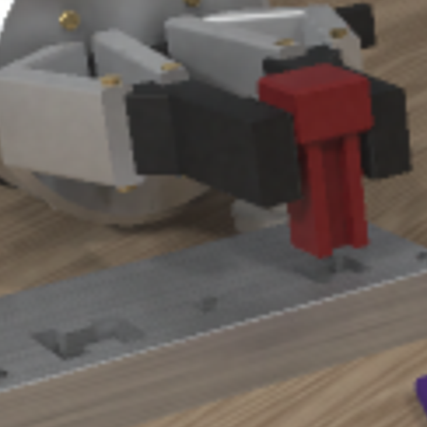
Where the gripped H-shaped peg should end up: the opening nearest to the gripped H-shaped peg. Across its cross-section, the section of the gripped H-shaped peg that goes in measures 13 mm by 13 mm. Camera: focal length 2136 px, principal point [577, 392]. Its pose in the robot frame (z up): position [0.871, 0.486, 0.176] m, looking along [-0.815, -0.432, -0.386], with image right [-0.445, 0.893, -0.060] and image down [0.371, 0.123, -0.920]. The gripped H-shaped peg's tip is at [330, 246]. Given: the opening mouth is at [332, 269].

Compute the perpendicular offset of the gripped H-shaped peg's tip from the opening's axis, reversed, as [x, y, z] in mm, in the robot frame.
[0.0, -0.1, 0.0]
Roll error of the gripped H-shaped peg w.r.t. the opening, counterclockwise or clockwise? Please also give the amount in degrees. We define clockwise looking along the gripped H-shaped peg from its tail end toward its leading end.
Hard to tell from this view: somewhere between 9° clockwise and 20° counterclockwise. A closer look or another angle would help.
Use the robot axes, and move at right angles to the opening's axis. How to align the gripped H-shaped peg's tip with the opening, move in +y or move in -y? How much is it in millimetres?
0.1 mm -y
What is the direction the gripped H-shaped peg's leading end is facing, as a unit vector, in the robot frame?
[0.00, 0.00, -1.00]
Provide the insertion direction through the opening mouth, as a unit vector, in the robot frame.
[0.00, 0.00, -1.00]
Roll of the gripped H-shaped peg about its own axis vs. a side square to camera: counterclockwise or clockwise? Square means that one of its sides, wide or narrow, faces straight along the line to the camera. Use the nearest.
Counterclockwise
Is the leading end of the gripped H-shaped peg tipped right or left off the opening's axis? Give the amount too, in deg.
0°
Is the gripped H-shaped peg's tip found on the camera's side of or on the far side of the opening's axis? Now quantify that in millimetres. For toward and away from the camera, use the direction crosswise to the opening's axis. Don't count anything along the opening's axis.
Can't tell exactly from this view: somewhere between 6.0 mm to the camera's side and 5.0 mm to the far side. I'd look again from closer, or from another side.
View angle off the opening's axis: 71°
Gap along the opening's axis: 5.6 mm
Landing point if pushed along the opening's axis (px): [332, 269]
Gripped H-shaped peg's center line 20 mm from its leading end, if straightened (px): [321, 162]
